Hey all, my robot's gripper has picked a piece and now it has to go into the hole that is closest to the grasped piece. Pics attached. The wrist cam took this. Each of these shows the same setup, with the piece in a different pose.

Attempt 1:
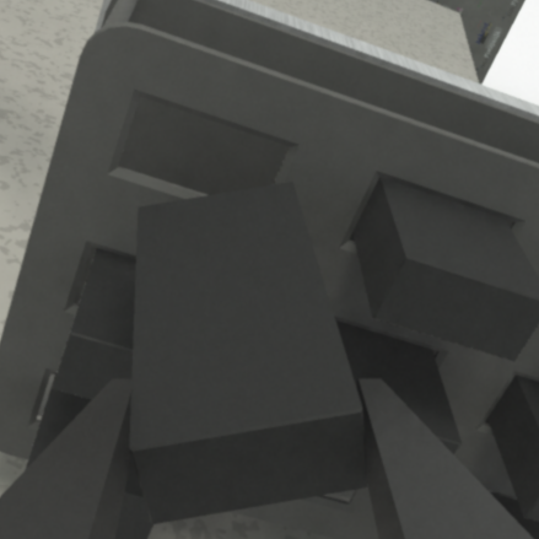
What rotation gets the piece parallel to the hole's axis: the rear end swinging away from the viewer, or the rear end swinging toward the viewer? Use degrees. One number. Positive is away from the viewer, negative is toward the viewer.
-1
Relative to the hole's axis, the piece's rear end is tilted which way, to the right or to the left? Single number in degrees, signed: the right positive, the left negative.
6
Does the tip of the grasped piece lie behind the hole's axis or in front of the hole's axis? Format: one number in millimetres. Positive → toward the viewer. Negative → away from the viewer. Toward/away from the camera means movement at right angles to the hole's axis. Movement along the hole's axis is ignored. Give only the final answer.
-10

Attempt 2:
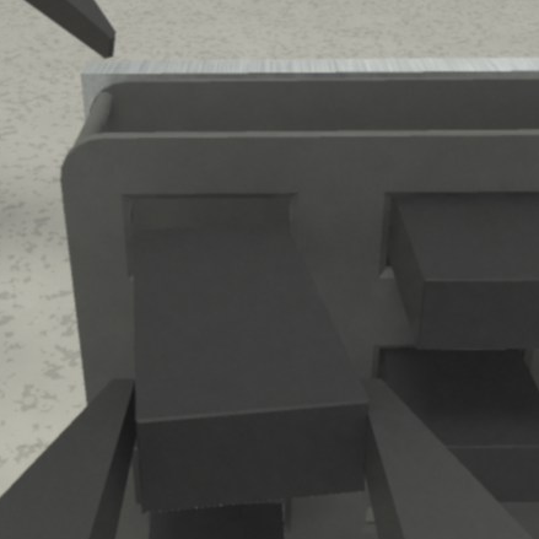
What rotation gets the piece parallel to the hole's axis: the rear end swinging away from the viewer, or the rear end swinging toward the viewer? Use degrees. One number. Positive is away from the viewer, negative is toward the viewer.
6
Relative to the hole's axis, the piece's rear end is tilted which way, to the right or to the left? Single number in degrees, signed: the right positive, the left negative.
7
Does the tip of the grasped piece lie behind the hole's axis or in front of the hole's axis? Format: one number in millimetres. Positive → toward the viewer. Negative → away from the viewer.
-3

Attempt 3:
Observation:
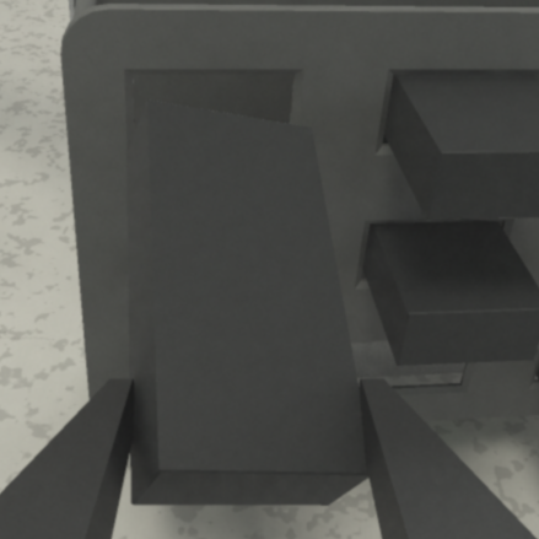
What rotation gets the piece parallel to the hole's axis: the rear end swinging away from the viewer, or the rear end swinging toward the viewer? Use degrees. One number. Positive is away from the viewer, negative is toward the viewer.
-21
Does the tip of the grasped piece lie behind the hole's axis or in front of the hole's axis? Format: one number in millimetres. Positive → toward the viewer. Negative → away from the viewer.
7

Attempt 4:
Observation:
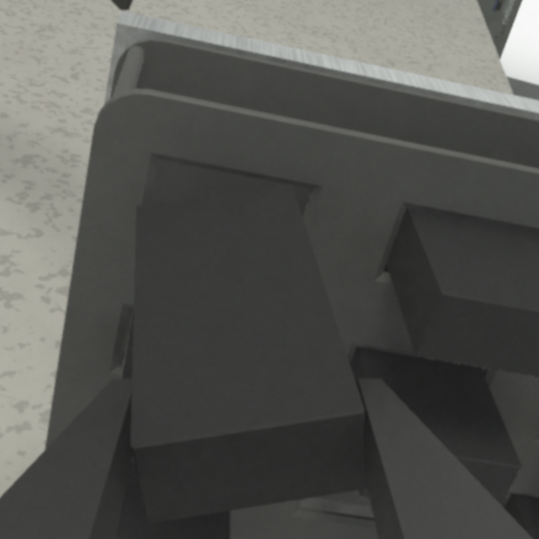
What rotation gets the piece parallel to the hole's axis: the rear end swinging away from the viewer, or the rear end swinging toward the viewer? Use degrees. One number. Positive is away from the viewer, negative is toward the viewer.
-1
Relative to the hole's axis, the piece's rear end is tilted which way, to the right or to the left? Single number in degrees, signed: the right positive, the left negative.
5
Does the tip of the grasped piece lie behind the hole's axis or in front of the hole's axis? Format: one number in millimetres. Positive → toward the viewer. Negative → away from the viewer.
2
